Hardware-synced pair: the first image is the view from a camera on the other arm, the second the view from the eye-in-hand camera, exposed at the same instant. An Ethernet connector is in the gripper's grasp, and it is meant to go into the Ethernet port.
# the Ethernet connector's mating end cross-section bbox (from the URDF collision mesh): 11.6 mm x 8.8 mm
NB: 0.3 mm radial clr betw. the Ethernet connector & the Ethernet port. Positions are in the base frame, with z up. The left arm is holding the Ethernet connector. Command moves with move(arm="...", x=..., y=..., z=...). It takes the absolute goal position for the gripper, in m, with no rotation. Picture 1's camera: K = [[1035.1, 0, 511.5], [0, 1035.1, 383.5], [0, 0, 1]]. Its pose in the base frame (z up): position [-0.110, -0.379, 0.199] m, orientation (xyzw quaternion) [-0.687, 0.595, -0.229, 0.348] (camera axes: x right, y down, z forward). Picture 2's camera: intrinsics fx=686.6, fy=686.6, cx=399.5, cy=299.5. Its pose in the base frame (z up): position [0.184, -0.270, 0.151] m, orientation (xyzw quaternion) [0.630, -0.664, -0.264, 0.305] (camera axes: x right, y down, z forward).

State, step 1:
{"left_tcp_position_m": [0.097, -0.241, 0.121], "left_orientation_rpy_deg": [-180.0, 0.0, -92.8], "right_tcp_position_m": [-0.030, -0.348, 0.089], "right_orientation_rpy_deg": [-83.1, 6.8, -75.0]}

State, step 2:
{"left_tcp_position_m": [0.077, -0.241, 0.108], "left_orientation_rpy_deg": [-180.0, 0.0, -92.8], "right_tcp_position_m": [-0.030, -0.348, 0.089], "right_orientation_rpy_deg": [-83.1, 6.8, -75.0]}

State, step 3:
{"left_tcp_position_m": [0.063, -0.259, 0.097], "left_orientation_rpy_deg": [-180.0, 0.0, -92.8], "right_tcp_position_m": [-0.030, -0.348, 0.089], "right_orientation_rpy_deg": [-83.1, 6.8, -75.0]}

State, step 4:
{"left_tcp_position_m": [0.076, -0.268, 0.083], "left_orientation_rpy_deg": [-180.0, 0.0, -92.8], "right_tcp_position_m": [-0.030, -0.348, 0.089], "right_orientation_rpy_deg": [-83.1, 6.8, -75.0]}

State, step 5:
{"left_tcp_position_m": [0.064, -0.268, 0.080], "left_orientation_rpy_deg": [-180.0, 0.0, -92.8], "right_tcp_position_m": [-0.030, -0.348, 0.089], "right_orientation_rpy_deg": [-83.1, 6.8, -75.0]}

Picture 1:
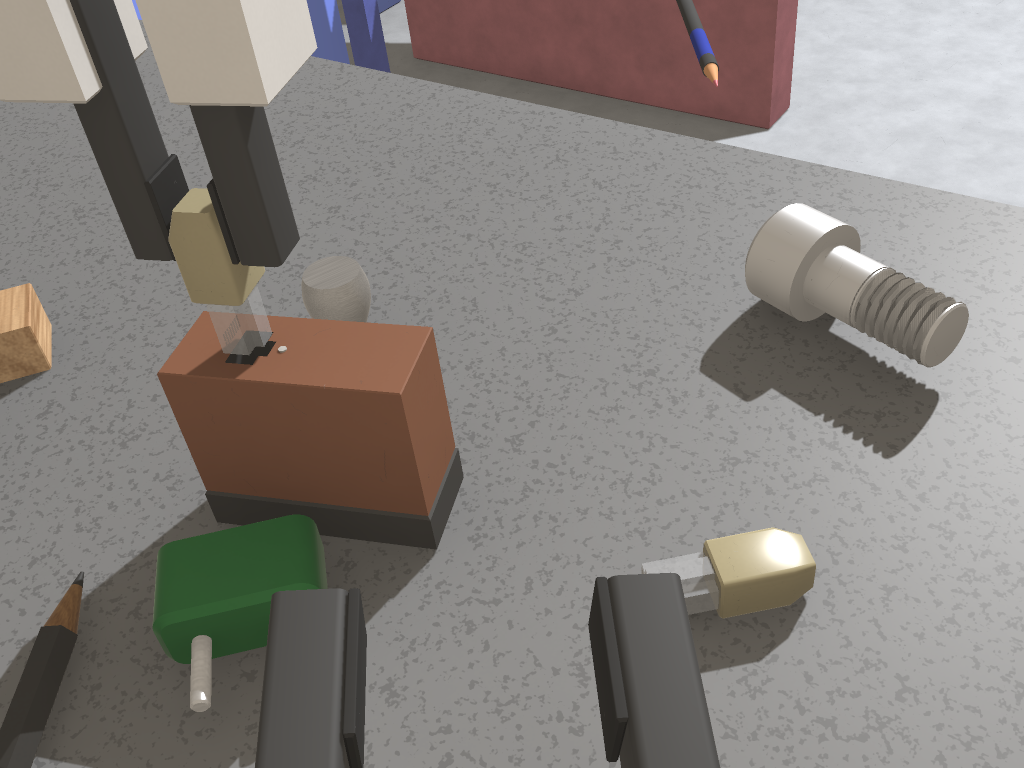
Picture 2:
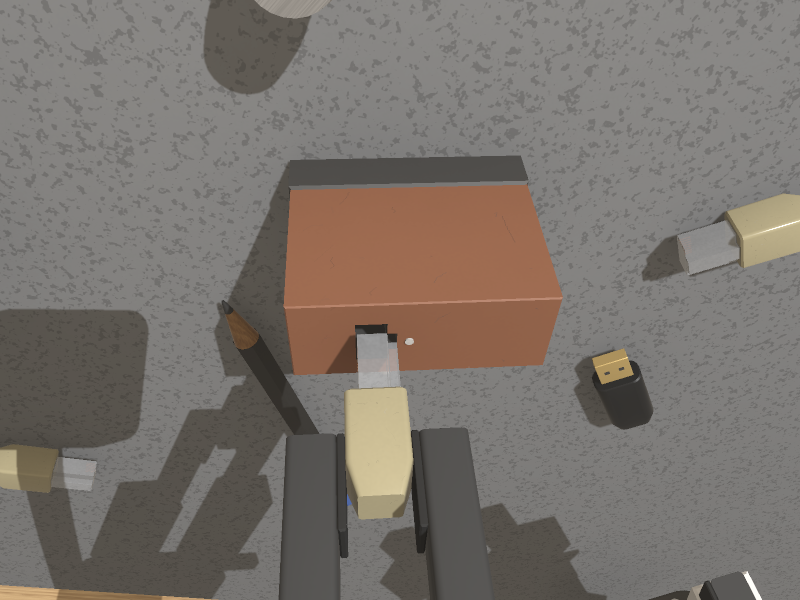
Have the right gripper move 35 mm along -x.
move(arm="right", x=-0.065, y=-0.348, z=0.089)
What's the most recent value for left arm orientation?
[-180.0, 0.0, -92.8]
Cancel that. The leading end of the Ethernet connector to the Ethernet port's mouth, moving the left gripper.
move(arm="left", x=0.064, y=-0.268, z=0.078)
